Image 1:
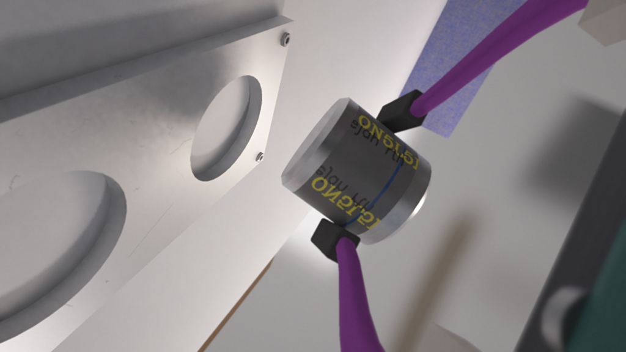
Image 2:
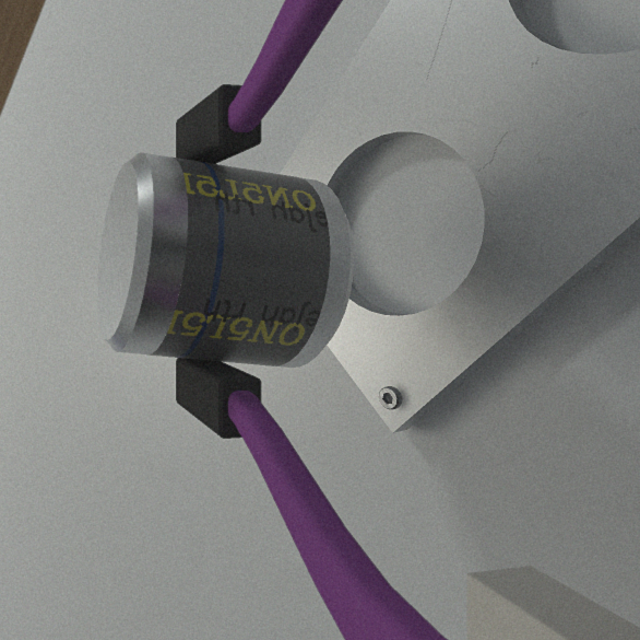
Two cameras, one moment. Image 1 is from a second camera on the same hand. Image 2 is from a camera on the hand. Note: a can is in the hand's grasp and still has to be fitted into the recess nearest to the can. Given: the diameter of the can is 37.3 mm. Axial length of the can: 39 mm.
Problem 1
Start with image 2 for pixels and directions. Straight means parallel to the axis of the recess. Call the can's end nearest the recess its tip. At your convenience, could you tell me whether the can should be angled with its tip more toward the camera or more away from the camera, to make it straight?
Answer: Away
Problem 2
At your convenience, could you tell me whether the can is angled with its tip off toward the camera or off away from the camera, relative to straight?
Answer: Toward
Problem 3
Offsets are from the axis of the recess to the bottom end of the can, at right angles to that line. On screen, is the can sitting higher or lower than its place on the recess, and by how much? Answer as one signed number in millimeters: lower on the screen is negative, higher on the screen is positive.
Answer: -10.8 mm
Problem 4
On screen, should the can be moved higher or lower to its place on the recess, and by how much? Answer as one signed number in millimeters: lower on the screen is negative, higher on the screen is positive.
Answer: +10.8 mm
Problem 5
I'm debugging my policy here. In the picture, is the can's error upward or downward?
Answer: Downward
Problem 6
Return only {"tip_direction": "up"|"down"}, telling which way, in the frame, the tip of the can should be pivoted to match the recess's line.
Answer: {"tip_direction": "up"}
